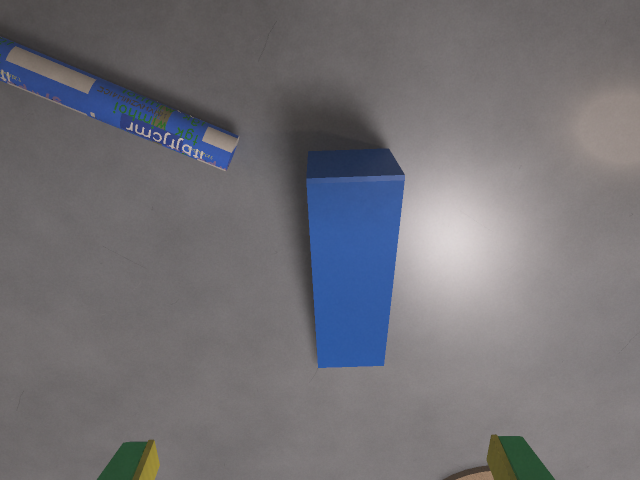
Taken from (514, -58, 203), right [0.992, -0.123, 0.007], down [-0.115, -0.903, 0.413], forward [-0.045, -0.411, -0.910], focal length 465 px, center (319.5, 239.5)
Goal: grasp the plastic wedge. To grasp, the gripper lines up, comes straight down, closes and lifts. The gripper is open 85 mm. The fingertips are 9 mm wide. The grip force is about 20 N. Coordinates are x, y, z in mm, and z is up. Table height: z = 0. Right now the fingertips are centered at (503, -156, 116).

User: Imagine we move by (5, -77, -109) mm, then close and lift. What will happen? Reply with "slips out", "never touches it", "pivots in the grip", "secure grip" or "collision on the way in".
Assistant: never touches it

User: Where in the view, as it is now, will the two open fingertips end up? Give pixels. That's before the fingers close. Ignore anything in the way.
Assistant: (267, 386) and (425, 383)

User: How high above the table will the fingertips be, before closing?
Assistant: 7 mm
